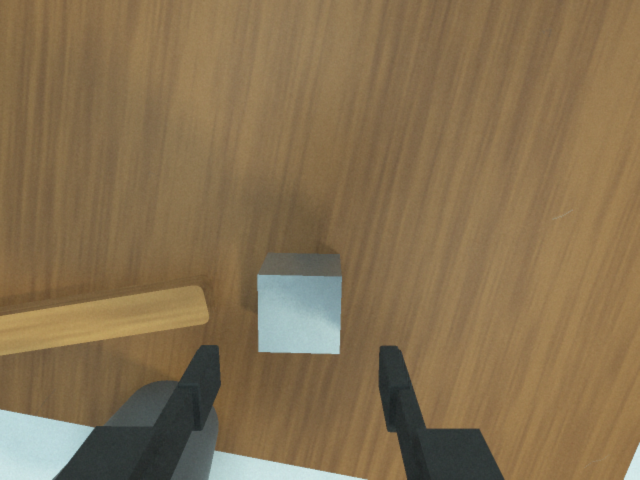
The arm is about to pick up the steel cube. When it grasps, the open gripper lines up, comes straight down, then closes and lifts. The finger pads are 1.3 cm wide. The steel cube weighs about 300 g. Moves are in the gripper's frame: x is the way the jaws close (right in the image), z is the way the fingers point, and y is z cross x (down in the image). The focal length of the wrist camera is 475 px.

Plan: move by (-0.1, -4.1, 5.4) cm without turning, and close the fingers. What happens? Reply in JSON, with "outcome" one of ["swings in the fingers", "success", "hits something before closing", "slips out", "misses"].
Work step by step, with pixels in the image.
Open fingertips: (239, 222) and (365, 221)
Their height above the table: 1.0 cm
Way in: clear.
Between the pads: nothing. They close 1.0 cm to the side of it.
Answer: {"outcome": "misses"}

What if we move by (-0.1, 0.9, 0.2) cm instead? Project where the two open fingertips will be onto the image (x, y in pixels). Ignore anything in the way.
(220, 384) and (375, 385)

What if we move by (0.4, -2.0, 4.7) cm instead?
(251, 272) and (378, 272)

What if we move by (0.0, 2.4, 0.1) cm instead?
(224, 423) and (376, 424)

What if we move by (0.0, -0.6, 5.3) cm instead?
(244, 296) and (367, 296)

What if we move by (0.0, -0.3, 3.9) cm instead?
(239, 314) and (369, 314)

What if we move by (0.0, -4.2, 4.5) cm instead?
(237, 223) and (370, 223)
